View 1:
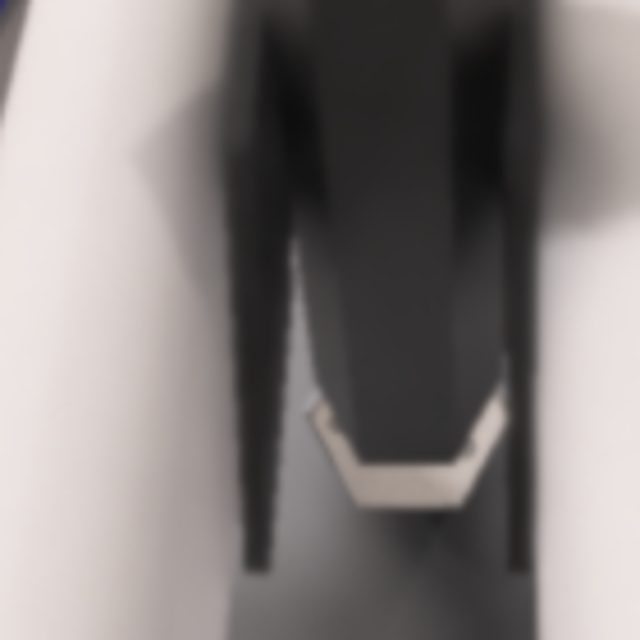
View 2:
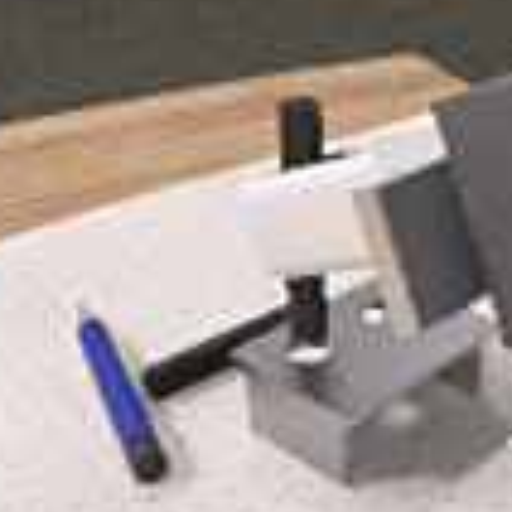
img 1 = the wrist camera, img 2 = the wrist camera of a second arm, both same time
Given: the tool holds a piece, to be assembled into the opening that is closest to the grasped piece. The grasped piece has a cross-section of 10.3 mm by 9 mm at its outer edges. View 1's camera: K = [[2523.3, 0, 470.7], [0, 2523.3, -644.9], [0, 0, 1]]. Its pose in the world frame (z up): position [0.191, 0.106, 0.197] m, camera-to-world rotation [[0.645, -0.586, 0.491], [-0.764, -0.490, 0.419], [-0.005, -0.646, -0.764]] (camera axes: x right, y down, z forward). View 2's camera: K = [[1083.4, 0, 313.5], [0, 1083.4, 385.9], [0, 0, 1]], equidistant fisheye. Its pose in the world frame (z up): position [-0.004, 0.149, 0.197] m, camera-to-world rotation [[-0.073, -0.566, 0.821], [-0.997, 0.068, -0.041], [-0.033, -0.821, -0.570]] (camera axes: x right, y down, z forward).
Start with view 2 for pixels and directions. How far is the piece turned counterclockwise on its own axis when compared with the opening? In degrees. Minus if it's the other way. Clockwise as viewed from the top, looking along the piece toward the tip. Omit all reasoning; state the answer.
0.0

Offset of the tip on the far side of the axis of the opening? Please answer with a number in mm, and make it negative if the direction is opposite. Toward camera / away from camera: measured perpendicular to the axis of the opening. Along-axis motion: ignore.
0
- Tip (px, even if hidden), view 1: [408, 382]
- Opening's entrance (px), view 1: [409, 410]
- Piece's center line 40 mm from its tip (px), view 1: [390, 68]
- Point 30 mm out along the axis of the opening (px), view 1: [394, 201]
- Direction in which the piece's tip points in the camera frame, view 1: [0.00, 0.65, 0.76]
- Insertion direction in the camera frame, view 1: [0.00, 0.65, 0.76]
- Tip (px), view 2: [308, 334]
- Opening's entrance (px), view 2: [308, 349]
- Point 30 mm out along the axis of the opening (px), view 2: [304, 242]
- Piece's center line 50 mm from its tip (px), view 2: [301, 147]
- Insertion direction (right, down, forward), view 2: [0.03, 0.82, 0.57]
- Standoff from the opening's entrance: 4 mm
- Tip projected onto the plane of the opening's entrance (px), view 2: [308, 349]
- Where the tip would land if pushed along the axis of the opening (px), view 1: [410, 408]
